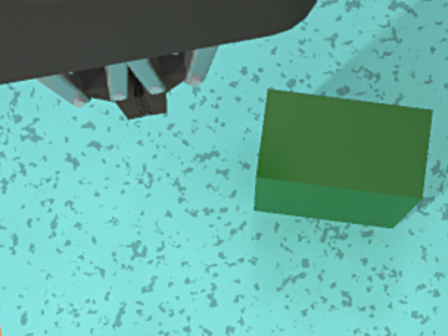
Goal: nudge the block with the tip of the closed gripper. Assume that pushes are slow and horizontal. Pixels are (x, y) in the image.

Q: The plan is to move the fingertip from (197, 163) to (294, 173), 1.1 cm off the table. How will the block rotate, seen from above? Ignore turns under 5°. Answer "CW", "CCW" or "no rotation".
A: no rotation
